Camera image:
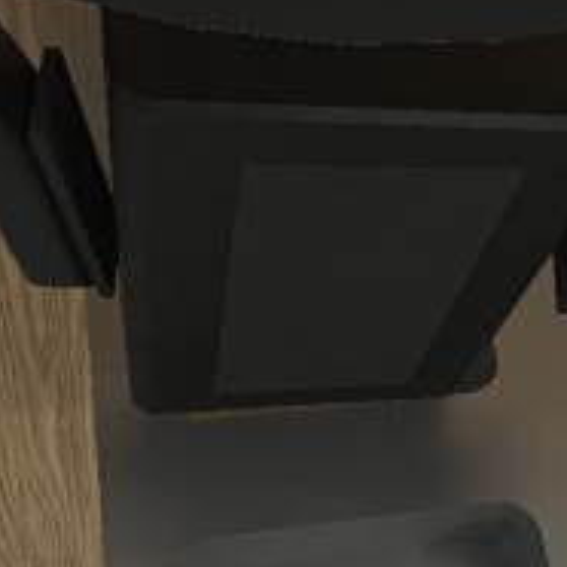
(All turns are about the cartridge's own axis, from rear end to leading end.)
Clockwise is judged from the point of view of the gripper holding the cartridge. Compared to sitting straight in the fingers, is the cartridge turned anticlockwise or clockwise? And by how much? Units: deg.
Anticlockwise, 11°
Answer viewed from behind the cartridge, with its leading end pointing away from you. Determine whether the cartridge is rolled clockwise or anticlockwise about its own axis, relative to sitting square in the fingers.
Anticlockwise
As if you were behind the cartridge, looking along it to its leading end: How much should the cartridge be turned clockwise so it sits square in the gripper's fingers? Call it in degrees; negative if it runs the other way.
11
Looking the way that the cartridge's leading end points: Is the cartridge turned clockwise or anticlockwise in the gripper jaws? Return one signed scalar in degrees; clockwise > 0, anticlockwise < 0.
-11
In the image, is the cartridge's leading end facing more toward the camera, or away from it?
Away
